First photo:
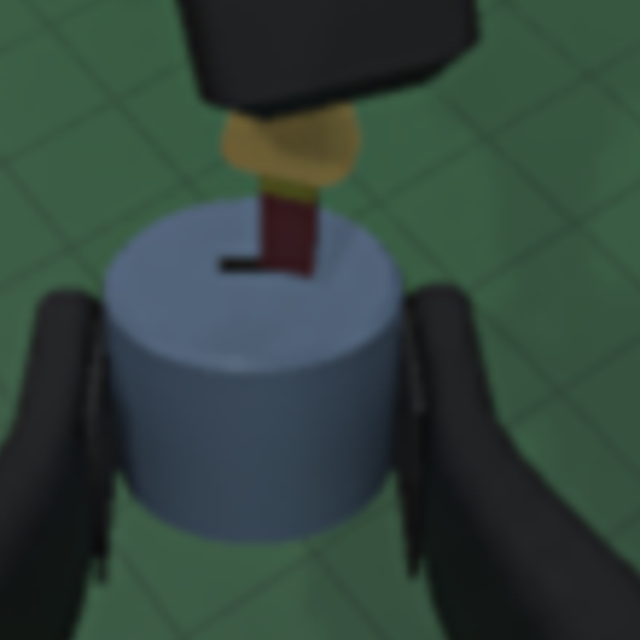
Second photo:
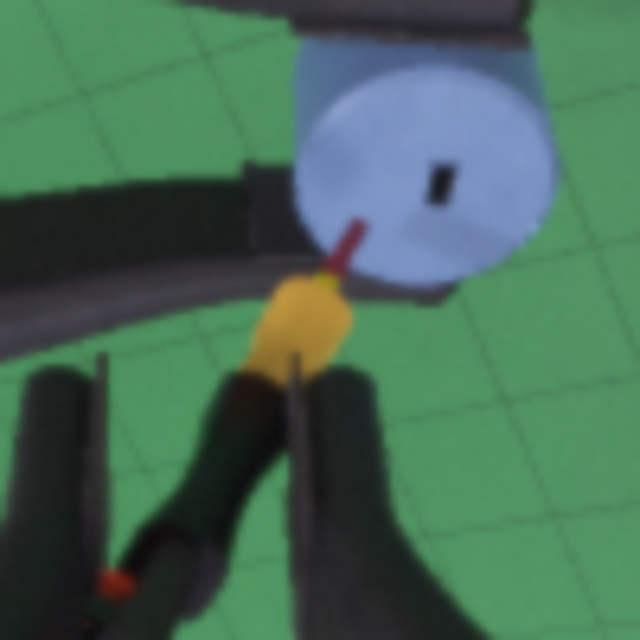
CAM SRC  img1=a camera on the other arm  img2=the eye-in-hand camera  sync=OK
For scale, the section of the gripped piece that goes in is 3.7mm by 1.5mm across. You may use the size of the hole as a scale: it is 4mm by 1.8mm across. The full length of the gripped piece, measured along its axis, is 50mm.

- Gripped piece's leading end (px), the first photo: (287, 265)
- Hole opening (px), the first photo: (249, 264)
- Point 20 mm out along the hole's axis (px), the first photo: (245, 7)
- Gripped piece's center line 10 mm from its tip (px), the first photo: (290, 168)
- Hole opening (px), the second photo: (441, 184)
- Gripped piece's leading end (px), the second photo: (352, 235)
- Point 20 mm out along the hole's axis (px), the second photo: (462, 343)
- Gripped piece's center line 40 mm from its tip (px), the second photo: (173, 567)
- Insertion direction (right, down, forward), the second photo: [0.05, -0.65, 0.76]
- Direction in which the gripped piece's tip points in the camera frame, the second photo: [0.37, -0.58, 0.72]
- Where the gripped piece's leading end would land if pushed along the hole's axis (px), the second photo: (350, 202)
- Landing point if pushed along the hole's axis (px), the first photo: (287, 321)
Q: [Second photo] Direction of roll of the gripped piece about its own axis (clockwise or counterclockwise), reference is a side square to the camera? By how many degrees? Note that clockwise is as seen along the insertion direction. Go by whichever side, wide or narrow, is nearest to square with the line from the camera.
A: Can't tell exactly from this view: somewhere between 24 degrees clockwise and 15 degrees counterclockwise. A closer look or another angle would help.
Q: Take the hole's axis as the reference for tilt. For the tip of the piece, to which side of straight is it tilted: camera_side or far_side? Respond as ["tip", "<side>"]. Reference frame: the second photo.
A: ["tip", "far_side"]
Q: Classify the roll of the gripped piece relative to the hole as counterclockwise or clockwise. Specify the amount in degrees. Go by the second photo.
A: Unclear from this view: somewhere between 30 degrees clockwise and 2 degrees counterclockwise. I'd look again from closer, or from another side.
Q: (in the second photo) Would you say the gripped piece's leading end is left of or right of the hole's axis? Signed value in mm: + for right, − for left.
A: -7.3
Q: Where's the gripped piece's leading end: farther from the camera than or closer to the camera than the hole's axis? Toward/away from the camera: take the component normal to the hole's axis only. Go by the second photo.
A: Farther
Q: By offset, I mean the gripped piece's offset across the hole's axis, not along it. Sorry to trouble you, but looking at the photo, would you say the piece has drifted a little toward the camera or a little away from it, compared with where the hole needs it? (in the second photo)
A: away
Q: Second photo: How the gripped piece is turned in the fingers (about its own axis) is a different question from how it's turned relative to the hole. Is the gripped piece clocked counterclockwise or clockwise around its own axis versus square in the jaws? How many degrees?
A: Unclear from this view: somewhere between 49 degrees clockwise and 17 degrees clockwise. I'd look again from closer, or from another side.
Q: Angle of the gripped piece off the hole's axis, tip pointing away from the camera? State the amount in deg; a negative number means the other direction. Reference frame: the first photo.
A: +19
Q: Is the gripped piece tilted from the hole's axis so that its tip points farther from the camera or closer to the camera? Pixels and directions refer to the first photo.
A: Farther
